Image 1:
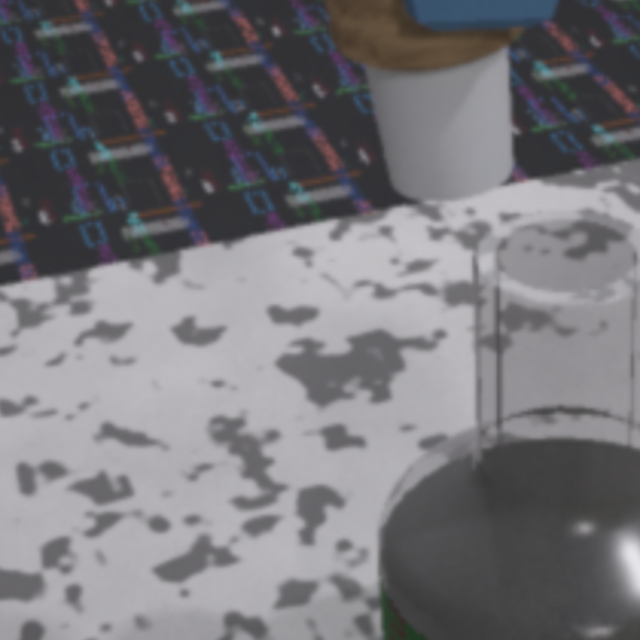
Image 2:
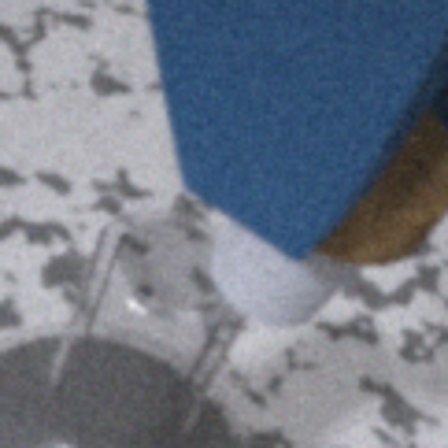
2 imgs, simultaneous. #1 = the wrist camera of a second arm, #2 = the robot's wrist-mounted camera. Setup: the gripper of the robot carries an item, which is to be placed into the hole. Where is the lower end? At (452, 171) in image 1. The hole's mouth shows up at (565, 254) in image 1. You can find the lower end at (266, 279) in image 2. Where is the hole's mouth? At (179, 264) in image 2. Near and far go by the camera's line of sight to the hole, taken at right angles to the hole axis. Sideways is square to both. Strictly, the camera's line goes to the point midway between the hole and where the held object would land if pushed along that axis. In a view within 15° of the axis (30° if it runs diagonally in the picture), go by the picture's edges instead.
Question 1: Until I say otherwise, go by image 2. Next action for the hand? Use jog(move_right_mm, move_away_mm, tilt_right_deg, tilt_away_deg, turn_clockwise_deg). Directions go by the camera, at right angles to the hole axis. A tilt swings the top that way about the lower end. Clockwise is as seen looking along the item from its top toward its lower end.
jog(-11.6, 8.9, -4, 4, 0)
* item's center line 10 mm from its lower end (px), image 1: (442, 102)
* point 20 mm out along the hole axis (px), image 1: (566, 119)
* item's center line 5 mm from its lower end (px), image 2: (281, 258)
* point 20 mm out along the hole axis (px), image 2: (221, 169)
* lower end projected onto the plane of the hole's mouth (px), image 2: (236, 336)
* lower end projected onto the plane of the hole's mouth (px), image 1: (454, 255)
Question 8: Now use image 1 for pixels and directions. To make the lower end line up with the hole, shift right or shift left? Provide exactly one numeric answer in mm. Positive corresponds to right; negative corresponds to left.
14.6
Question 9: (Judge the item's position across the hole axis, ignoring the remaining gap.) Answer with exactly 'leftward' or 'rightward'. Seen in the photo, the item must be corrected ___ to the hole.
rightward
